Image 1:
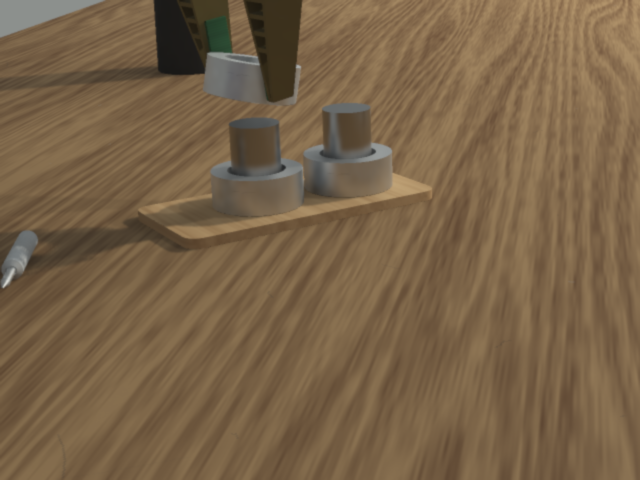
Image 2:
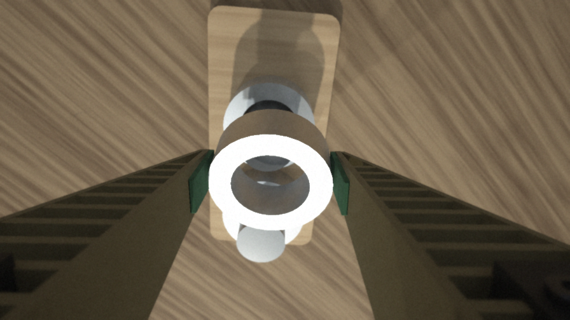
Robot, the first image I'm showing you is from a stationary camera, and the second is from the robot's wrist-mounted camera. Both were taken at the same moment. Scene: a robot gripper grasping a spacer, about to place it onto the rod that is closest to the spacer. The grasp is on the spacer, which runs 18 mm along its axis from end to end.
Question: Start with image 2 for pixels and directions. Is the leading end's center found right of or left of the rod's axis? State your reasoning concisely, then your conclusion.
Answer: Leading end at (273, 158), rod at (267, 146)
Gap along the axis ≈ 12.4 mm
Pushed straight on, it lands at (273, 146)
Its miss has a component of 6.7 px right
Scale that way ≈ 2.3 px/mm
Offset = 6.7 / 2.3 = 2.9 mm
Final answer: right

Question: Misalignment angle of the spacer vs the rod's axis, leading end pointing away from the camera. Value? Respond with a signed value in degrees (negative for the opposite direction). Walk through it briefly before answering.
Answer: If it were straight, the spacer would be seen about 25° from end-on
It's seen about 36° from end-on
Its rear end leans 36 - 25 = 11° farther from the camera, so its leading end points closer to the camera
Final answer: -11

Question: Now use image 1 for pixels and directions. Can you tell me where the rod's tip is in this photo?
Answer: (254, 122)

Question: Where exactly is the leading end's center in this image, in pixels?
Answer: (249, 96)

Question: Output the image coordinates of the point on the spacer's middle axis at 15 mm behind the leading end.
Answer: (253, 65)

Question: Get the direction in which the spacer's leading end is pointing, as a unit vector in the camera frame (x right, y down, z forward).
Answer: [-0.14, 0.96, 0.23]

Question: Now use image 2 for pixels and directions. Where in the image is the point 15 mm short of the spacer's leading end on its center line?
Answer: (270, 182)

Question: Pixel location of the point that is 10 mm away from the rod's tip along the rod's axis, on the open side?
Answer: (266, 155)

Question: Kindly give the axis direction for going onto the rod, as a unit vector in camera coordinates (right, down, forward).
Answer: [0.01, -0.43, 0.90]

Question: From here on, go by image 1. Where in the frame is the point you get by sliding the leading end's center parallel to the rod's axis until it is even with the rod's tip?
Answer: (250, 121)
